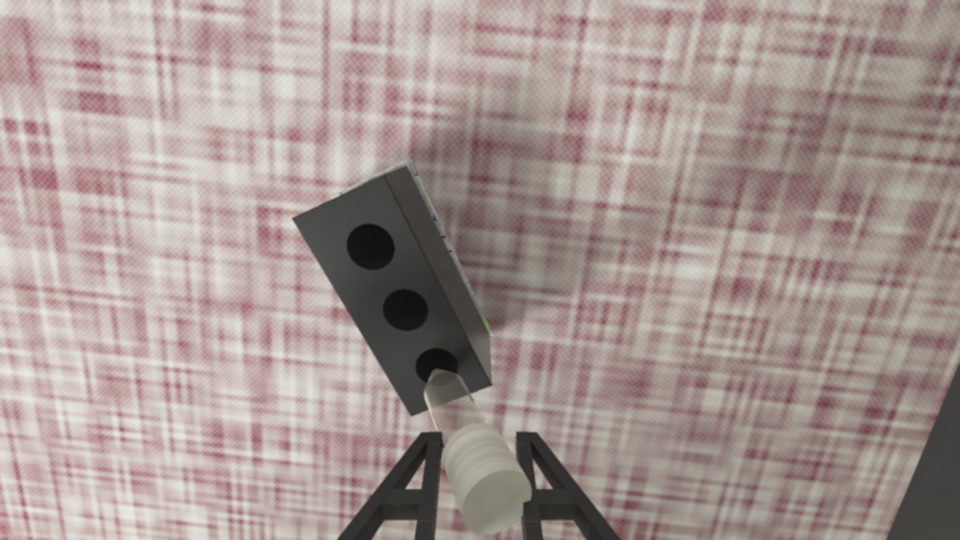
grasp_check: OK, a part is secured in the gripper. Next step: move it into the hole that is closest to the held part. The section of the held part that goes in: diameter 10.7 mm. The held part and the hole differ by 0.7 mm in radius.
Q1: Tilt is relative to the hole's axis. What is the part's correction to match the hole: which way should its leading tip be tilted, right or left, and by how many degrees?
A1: Right, 18 degrees
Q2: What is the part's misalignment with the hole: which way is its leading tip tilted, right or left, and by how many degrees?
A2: Left, 18 degrees
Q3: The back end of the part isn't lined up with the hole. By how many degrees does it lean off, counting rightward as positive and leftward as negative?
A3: +18°
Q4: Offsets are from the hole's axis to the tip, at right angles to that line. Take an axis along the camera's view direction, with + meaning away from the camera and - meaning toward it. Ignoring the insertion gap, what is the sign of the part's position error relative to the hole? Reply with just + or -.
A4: +
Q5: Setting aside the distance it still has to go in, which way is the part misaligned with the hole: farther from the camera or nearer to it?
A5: Farther
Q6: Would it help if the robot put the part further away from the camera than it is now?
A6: No
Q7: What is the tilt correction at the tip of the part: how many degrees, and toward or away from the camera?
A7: 8° toward the camera
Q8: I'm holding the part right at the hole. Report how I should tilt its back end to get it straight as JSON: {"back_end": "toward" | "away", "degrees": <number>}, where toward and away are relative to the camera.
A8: {"back_end": "away", "degrees": 8}
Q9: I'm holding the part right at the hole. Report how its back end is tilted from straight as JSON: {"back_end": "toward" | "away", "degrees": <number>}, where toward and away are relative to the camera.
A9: {"back_end": "toward", "degrees": 8}
